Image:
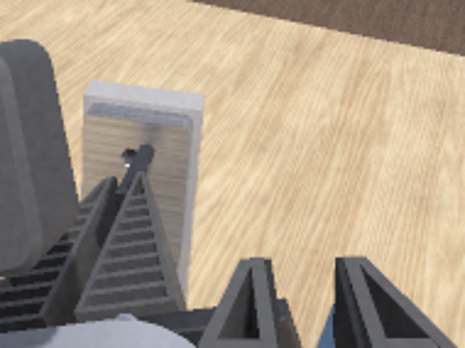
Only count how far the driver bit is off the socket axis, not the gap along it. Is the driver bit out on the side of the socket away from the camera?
No
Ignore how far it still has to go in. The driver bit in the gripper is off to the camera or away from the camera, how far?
To the camera, 5 mm.
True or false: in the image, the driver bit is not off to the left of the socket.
True
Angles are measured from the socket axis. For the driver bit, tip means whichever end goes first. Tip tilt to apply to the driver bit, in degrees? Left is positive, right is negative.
+4.0°
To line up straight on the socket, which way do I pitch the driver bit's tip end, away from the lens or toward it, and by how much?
Toward the lens, 3.3°
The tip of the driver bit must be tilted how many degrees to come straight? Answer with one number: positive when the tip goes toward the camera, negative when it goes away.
+3.3°
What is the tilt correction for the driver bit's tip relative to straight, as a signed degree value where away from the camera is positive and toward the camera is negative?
-3.3°
